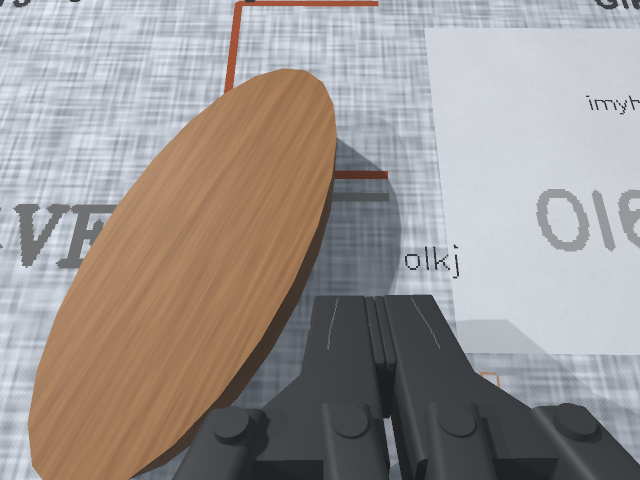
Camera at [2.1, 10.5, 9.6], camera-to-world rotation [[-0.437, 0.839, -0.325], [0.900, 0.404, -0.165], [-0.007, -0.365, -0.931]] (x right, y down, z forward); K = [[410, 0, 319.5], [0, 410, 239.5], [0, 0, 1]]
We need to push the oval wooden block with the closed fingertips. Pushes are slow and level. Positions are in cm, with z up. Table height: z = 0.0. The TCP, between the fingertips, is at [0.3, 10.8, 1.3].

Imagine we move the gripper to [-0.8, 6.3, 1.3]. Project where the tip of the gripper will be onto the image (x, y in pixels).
[209, 192]

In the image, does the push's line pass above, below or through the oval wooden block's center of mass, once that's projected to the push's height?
Above it

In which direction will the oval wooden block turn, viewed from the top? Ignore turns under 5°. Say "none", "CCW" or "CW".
CCW

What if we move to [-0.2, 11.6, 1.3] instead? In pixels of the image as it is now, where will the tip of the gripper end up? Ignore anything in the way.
[422, 317]

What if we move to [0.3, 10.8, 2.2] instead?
[377, 314]

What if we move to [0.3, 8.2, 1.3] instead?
[258, 269]
